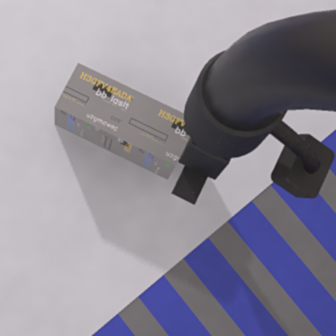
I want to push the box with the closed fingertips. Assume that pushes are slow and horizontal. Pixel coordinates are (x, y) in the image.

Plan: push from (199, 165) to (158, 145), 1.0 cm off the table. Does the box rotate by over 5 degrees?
No
